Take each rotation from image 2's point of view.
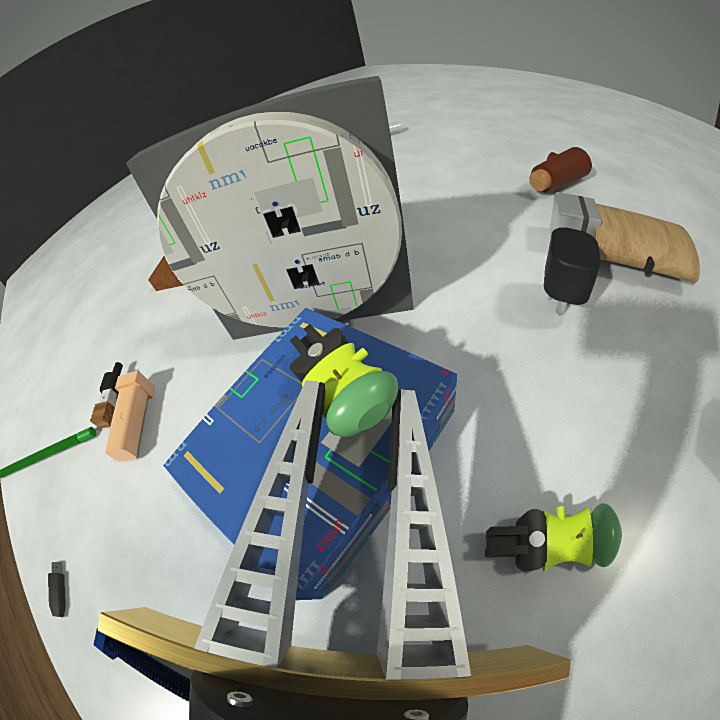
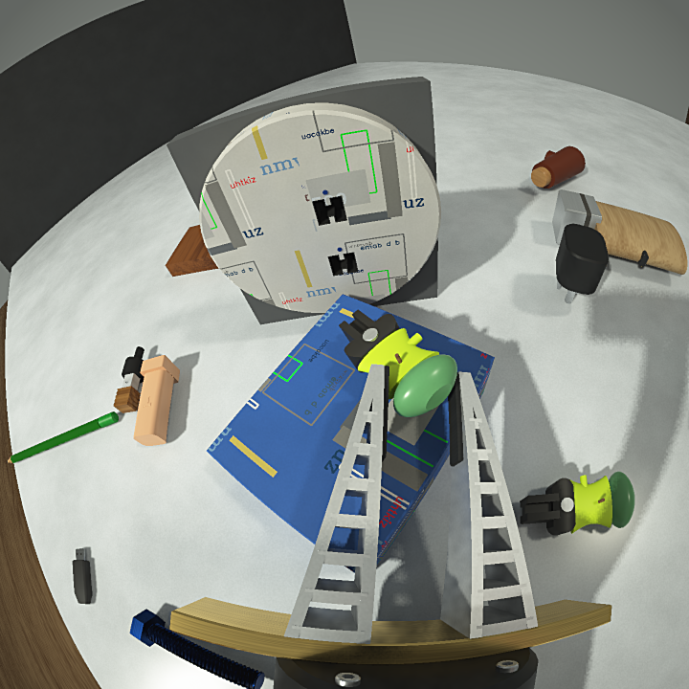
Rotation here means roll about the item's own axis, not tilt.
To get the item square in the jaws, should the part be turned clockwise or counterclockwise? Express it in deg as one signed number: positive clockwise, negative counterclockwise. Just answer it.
35

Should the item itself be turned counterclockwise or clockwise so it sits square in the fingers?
clockwise

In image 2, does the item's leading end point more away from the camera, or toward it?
away
